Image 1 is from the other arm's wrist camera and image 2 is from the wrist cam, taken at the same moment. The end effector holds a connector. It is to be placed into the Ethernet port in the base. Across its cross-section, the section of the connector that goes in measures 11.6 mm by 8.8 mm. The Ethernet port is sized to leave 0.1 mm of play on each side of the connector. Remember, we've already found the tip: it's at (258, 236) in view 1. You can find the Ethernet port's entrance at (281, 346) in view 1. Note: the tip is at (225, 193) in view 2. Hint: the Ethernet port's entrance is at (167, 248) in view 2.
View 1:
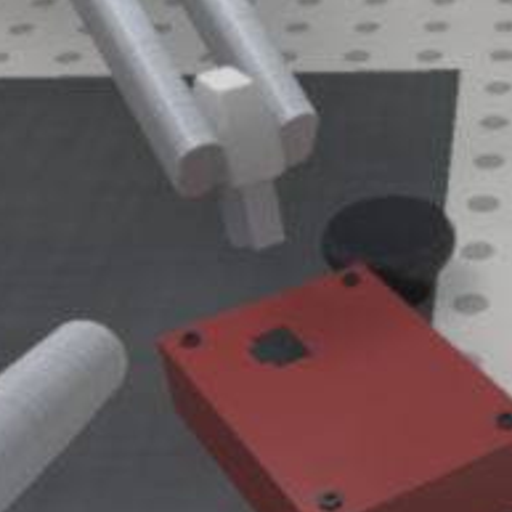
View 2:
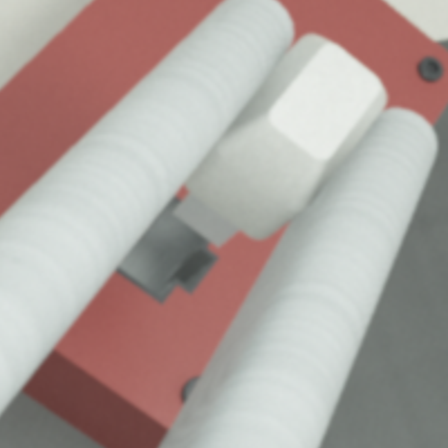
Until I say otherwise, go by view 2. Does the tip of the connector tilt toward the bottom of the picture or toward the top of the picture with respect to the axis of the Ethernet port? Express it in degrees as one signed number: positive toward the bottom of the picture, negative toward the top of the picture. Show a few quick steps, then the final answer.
Tip at (225, 193)
30 mm back along its center line: (315, 111)
If it were straight, that would be at (326, 94)
The difference has a component of 18.9 px toward the bottom of the picture
At about 8.71 px/mm, that's 18.9 / 8.71 = 2.2 mm
Its back end leans asin(2.2 / 30) = 4° that way, so its tip points toward the top of the picture
=> -4

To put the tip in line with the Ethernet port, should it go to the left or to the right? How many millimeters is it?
1.0 mm right

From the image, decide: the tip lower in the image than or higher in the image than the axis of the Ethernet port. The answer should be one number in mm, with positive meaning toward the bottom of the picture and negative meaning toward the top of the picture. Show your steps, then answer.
Tip at (225, 193), Ethernet port at (167, 248)
Gap along the axis ≈ 26.2 mm
Pushed straight in, it lands at (156, 260)
Its miss has a component of 14.6 px toward the bottom of the picture
Scale that way ≈ 7.24 px/mm
Offset = 14.6 / 7.24 = 2.0 mm
=> +2.0

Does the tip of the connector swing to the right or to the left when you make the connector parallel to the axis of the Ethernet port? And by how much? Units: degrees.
2° left

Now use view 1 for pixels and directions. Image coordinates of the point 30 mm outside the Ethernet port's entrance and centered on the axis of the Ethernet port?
(259, 224)

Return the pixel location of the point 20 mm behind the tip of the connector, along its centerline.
(238, 144)

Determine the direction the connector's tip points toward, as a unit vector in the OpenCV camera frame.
[0.06, 0.82, 0.57]

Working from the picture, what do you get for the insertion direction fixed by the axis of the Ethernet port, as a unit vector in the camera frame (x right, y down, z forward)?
[0.01, 0.79, 0.62]

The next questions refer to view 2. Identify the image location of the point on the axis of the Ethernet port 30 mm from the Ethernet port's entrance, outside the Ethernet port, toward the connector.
(247, 168)

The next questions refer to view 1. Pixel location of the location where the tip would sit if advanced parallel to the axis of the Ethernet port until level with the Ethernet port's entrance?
(277, 341)
